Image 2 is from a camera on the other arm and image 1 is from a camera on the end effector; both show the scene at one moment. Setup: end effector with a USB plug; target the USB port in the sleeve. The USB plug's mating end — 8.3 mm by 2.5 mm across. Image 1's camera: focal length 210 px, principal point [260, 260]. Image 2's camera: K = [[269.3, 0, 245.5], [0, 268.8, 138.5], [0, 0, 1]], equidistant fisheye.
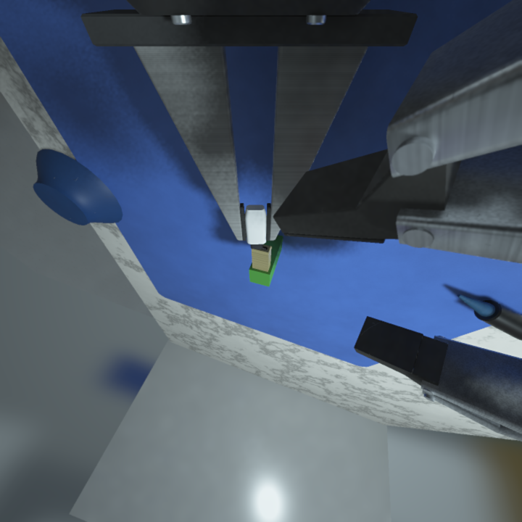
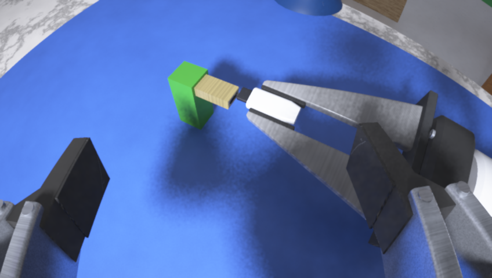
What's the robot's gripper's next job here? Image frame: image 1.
Roll the USB plug 17° clockwise, as seen from its back end. Shift the USB plug 3.3 mm to the right and 2.7 mm away from the viewer. Then push it straight in.
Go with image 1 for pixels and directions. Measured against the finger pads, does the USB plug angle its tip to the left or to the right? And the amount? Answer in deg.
0°
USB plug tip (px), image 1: [256, 247]
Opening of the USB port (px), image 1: [261, 247]
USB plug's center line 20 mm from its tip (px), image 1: [255, 226]
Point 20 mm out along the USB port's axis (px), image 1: [261, 226]
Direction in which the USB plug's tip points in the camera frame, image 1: [0.01, 0.59, 0.81]
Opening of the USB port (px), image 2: [233, 98]
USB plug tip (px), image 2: [239, 93]
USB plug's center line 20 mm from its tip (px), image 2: [272, 105]
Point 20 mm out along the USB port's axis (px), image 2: [265, 111]
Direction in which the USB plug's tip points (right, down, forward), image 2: [-0.88, -0.39, 0.27]
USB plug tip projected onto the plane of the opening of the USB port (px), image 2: [235, 91]
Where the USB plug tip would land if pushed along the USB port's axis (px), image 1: [256, 250]
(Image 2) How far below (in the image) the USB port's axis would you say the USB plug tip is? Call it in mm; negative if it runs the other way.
-4.0
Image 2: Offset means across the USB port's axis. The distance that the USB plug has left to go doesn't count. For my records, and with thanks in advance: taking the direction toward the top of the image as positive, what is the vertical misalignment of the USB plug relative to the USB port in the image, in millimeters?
+4.0 mm
